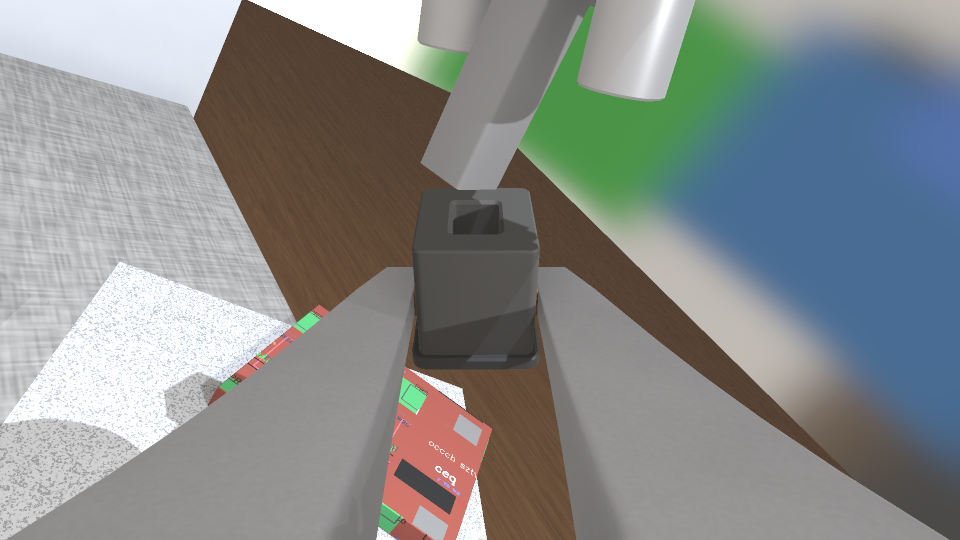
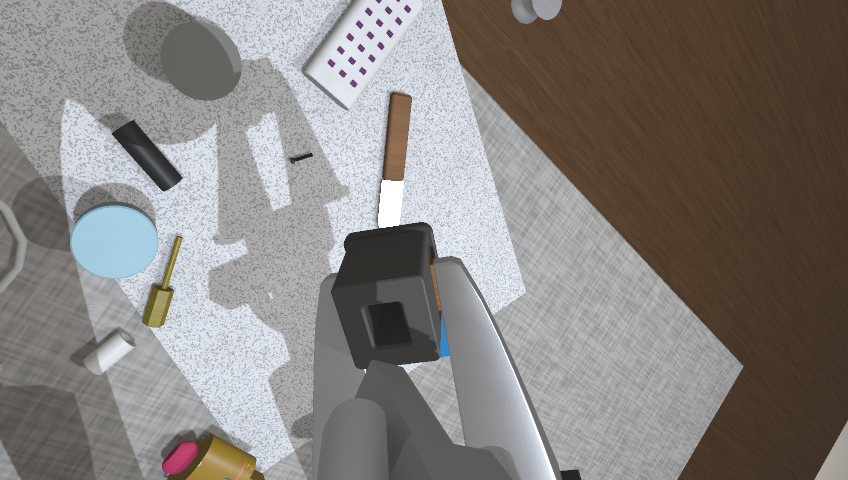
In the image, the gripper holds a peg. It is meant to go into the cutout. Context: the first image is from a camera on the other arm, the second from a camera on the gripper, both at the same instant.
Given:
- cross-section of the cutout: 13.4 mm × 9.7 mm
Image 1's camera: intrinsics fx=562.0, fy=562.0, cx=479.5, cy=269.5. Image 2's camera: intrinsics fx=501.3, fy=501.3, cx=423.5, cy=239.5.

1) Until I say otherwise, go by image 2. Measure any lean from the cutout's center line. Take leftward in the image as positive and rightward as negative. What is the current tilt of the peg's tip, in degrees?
21°
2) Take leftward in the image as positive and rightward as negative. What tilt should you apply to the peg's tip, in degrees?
-21°
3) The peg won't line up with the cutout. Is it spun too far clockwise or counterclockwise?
It's spun 38° too far clockwise.
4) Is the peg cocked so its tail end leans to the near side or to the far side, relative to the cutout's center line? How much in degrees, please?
near side, 16°
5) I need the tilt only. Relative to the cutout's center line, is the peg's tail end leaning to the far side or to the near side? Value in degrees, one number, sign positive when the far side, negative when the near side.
-16
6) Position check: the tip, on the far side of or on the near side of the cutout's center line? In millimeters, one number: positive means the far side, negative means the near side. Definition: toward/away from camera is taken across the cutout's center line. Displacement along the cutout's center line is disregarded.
9.0
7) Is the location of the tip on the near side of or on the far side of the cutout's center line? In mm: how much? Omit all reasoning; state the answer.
far side, 9.0 mm
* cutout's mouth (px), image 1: [475, 216]
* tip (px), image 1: [459, 176]
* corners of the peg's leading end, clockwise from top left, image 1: [418, 161], [461, 163], [497, 189], [457, 190]
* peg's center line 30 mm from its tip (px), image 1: [539, 7]
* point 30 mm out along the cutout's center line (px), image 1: [475, 62]
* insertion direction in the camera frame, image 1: [0.00, 0.83, 0.55]
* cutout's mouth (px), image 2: [387, 326]
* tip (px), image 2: [378, 386]
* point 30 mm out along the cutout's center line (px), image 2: [371, 415]
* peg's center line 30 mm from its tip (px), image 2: [421, 468]
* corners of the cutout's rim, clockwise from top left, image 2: [362, 307], [400, 302], [410, 343], [375, 348]
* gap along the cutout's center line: 12.6 mm
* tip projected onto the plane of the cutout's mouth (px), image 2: [384, 352]
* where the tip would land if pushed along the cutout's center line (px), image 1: [460, 237]
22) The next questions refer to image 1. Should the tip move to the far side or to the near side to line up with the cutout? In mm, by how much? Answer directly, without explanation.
far side, 8.5 mm
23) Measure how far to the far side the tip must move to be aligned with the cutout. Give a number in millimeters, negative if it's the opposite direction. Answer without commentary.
8.5
